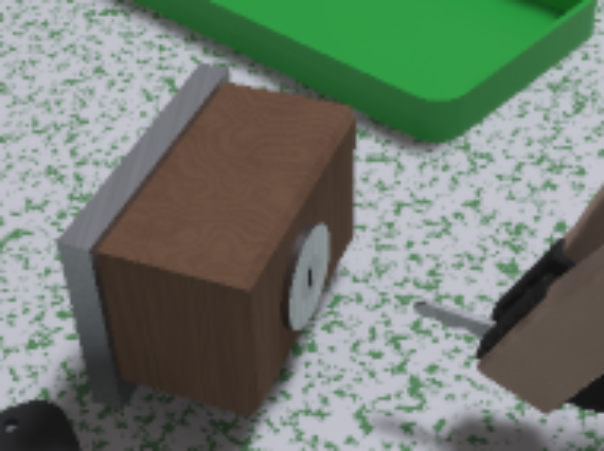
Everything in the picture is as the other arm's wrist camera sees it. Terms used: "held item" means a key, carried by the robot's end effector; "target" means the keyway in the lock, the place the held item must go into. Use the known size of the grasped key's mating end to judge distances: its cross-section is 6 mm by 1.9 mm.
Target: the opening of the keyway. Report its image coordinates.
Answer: (310, 277)
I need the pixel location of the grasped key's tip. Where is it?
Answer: (415, 306)
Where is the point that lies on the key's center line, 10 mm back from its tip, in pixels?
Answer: (454, 319)
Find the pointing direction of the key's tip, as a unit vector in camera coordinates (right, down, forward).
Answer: [-0.87, -0.29, 0.39]
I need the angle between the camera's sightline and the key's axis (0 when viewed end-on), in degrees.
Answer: 75
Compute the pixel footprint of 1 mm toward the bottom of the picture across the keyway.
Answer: 4.0
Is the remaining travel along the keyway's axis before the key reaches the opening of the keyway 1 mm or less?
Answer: No
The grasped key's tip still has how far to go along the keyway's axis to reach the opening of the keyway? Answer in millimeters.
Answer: 27.5 mm
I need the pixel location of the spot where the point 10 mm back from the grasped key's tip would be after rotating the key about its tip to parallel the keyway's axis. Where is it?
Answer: (455, 316)
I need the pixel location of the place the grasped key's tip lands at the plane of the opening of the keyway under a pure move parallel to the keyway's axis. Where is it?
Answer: (309, 280)
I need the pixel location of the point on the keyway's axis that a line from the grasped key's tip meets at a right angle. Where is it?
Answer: (416, 303)
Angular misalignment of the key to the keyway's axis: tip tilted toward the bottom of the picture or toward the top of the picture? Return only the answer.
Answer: Up
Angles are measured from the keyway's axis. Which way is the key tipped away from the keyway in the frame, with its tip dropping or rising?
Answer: rising
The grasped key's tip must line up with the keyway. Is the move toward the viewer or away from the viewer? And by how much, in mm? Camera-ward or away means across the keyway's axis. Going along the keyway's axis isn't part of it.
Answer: Unclear from this view: somewhere between 8.0 mm toward and 4.0 mm away. I'd look again from closer, or from another side.
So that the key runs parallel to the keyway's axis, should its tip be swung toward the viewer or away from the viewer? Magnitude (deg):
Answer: Unclear from this view: probably between 13° toward and 19° away. I'd look again from closer, or from another side.
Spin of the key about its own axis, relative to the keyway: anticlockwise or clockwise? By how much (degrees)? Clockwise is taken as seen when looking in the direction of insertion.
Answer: Can't tell exactly from this view: somewhere between 53° clockwise and 7° anticlockwise. I'd look again from closer, or from another side.
